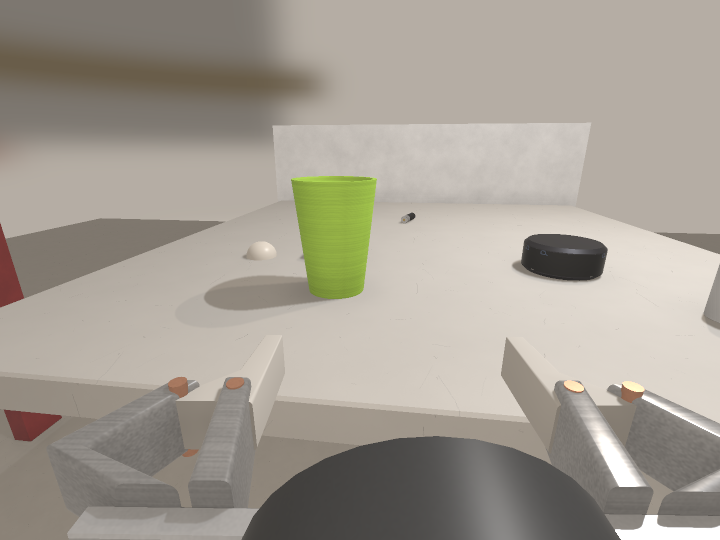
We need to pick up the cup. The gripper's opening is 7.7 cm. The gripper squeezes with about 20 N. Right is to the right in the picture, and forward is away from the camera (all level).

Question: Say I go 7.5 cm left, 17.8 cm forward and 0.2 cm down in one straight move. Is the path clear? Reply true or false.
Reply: true
